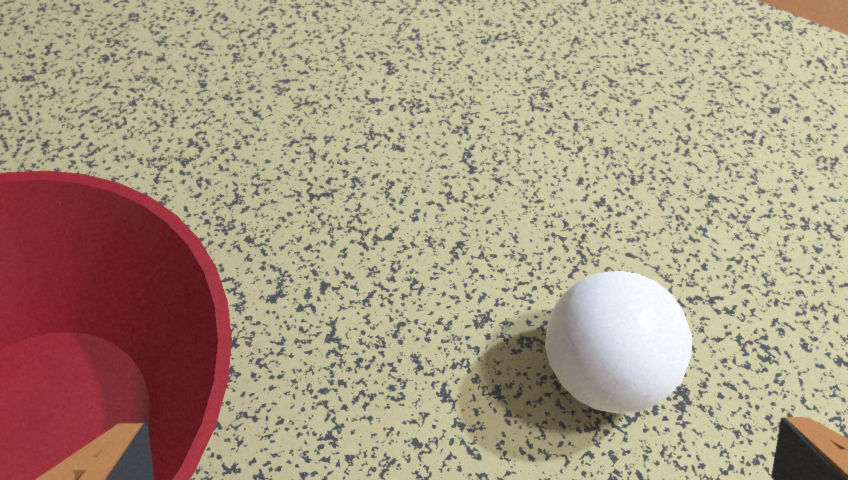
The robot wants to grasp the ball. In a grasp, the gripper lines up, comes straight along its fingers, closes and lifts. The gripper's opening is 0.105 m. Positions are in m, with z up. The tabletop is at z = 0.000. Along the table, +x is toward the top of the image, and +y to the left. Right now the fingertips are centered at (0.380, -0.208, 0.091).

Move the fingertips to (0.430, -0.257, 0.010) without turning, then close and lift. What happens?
It's held firmly, and lifts cleanly.

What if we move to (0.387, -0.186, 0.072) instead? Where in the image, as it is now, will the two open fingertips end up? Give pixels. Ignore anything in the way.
(73, 447) and (613, 441)

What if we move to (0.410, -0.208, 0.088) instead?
(189, 301) and (727, 299)

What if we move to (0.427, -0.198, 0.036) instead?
(213, 342) and (601, 340)
